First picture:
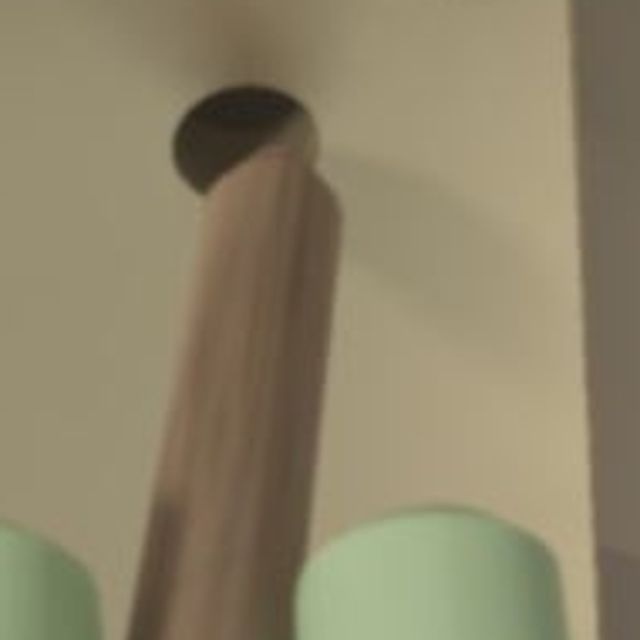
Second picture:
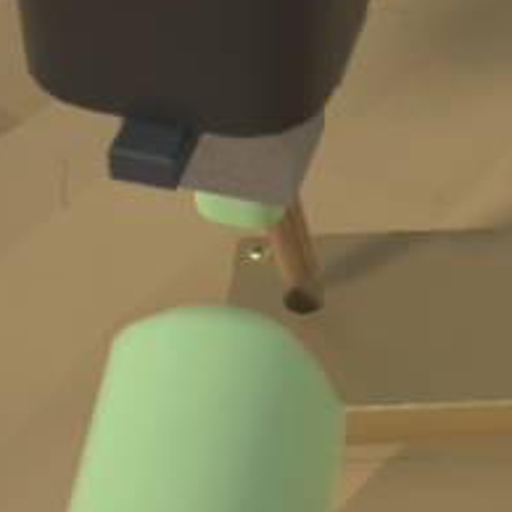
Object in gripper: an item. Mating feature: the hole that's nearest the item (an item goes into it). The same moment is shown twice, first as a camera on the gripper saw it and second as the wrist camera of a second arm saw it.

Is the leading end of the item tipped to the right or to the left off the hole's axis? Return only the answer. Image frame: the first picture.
Right

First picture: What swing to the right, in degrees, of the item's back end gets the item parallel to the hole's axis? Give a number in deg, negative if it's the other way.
8

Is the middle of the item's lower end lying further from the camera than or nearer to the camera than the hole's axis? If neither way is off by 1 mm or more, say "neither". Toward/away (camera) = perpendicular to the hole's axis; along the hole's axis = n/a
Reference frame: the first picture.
neither

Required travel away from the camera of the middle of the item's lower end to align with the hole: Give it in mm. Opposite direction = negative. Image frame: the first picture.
0.3
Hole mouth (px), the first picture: (245, 147)
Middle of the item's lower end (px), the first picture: (280, 166)
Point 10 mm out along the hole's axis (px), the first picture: (252, 257)
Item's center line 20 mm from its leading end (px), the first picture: (244, 412)
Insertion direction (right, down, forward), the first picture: [0.04, -0.73, 0.68]
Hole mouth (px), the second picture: (305, 298)
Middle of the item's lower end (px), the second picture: (303, 282)
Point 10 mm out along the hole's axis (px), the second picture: (297, 262)
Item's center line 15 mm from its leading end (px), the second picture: (289, 234)
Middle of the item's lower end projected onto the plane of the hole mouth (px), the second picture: (305, 291)
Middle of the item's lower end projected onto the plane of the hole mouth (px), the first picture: (278, 139)

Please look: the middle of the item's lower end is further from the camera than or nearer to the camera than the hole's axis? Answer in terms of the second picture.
Further

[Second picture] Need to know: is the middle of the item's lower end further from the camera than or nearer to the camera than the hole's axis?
Further
